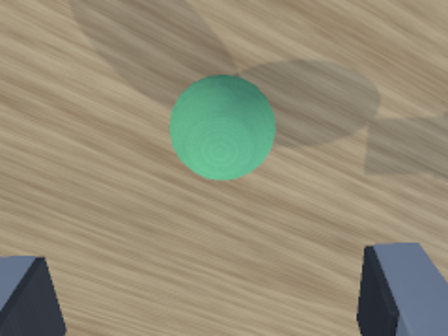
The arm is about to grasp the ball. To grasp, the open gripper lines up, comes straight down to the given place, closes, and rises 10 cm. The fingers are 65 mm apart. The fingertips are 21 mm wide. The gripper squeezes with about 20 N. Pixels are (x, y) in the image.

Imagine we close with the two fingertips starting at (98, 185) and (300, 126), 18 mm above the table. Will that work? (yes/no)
yes
